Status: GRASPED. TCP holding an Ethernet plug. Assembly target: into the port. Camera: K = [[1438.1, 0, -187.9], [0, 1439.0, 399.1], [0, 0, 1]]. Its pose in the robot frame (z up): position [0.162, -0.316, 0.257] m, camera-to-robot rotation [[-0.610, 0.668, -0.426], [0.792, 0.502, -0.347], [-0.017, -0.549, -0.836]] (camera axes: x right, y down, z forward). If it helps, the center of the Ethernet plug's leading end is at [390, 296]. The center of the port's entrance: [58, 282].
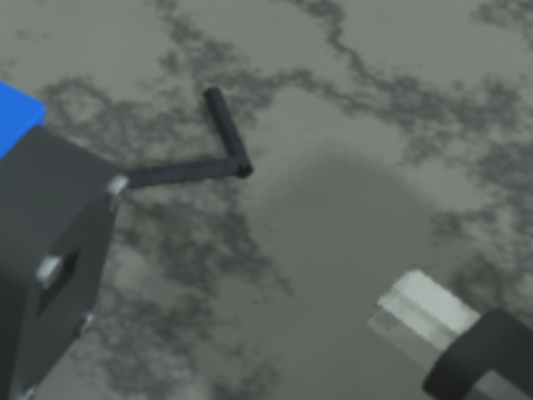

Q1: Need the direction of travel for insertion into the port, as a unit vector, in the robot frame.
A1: [0.00, -1.00, 0.00]
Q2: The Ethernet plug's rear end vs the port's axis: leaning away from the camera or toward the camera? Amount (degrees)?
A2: 8° toward
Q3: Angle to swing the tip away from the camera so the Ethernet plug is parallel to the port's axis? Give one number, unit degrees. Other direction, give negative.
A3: -8
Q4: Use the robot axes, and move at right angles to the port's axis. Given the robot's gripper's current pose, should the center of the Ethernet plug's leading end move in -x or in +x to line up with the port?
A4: +x
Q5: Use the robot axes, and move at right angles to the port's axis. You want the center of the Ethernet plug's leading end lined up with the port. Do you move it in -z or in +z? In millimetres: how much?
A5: 3.5 mm -z
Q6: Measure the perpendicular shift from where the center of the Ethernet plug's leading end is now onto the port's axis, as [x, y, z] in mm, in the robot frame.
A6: [31.3, 0.0, -3.5]
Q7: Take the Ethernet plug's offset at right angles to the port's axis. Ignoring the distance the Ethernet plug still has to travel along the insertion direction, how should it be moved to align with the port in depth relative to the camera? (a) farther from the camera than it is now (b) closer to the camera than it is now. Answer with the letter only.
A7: b
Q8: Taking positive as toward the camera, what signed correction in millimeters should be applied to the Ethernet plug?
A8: +17.0 mm
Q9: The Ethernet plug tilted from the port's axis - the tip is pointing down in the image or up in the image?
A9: up
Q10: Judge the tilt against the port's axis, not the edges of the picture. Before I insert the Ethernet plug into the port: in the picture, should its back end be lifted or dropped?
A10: Lifted
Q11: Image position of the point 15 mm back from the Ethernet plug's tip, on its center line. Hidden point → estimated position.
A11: [458, 346]
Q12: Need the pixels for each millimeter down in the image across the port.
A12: 5.4
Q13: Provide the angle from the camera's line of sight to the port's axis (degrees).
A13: 76
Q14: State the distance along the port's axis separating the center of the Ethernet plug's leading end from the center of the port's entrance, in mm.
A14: 51.5
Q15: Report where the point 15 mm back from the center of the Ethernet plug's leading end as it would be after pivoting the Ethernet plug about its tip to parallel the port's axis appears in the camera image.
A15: [468, 335]
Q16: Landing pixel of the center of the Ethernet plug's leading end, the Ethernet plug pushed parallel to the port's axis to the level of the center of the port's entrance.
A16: [146, 170]
